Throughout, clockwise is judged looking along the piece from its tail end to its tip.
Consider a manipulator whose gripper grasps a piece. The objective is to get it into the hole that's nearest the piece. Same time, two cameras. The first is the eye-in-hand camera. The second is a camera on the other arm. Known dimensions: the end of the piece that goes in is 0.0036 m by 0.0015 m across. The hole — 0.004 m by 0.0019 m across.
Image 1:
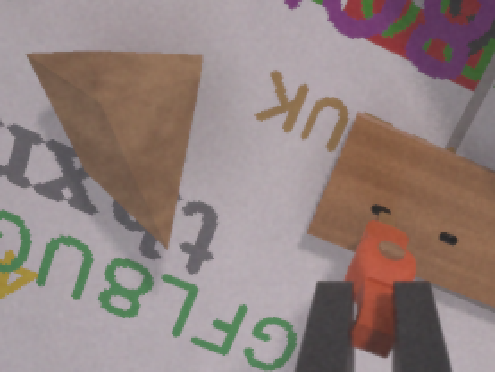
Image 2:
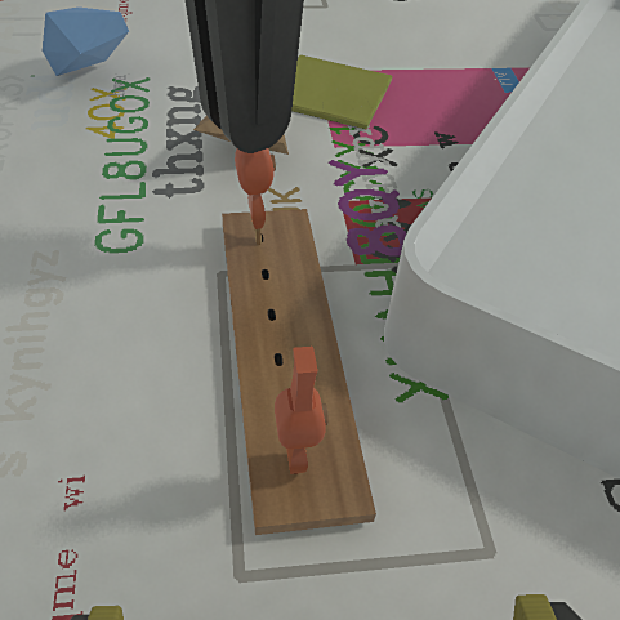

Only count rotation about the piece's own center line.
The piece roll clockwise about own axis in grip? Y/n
yes
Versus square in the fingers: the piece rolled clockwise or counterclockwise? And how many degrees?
clockwise, 21.3°
